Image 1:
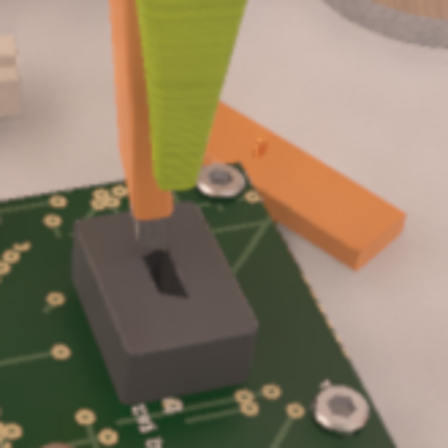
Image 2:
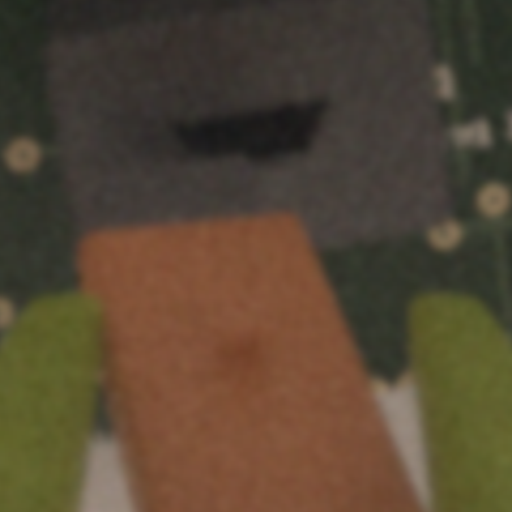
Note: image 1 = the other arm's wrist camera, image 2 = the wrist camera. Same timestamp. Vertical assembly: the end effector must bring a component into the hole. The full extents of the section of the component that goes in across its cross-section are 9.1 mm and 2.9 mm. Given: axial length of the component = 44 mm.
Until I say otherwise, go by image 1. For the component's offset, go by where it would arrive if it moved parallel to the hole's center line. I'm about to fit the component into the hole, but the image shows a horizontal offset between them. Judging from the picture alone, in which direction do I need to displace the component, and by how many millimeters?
Right, 2.6 mm.
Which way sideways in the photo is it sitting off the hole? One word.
left
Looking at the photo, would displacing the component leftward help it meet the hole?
No
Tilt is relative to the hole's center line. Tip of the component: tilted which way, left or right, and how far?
5° to the right
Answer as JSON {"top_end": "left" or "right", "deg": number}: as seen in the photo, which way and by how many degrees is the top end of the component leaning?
{"top_end": "left", "deg": 5}
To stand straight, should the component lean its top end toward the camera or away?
away
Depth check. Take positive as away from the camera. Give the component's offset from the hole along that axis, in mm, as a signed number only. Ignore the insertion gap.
+4.7
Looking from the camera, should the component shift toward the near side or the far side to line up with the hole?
Near side
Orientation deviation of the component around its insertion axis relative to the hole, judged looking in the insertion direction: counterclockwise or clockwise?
clockwise
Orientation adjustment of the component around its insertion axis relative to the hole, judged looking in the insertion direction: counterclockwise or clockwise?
counterclockwise
